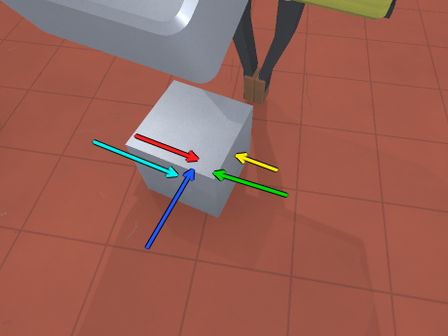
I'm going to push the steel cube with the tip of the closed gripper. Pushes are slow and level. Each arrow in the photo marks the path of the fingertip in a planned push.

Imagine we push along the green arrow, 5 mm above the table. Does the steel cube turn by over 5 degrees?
No.
